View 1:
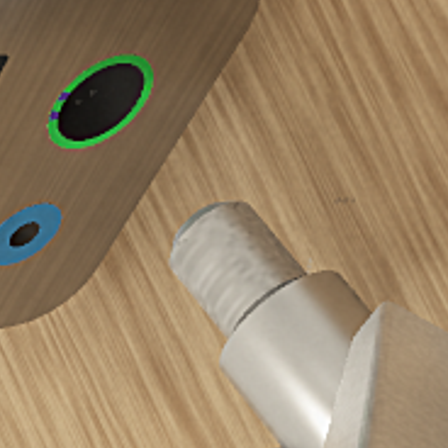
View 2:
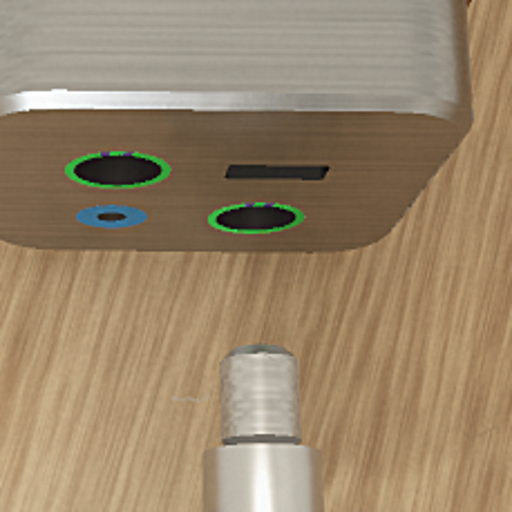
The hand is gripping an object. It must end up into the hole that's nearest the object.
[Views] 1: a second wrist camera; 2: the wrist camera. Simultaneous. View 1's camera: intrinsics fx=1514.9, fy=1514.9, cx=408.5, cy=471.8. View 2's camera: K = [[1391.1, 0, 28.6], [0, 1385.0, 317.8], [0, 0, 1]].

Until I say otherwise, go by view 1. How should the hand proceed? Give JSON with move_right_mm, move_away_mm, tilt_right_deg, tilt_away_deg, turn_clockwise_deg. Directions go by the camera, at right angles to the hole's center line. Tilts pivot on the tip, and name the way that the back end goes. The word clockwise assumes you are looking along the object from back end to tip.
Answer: {"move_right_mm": 0.0, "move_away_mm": 0.0, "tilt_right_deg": 0, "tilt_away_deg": 0, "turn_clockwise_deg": 0}
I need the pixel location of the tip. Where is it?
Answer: [202, 227]
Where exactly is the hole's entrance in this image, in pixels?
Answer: [101, 102]
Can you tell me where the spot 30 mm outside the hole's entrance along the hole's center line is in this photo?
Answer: [265, 304]
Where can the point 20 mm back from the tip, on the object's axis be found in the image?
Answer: [317, 367]
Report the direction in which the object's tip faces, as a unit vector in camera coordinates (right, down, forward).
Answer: [-0.62, -0.75, 0.24]
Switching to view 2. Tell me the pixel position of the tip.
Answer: [258, 350]
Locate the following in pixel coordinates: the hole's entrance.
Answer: [255, 218]
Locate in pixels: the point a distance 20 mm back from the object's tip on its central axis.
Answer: [262, 497]
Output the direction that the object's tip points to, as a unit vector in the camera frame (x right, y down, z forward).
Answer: [0.01, -0.97, 0.24]
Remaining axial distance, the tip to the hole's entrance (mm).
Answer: 18.8 mm
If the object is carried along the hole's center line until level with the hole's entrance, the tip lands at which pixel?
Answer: [255, 218]
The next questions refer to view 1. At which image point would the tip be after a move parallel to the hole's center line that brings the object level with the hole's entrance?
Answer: [101, 102]
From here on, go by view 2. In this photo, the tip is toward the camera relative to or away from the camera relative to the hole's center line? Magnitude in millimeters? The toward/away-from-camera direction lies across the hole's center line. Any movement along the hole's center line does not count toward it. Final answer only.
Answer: 0.0 mm
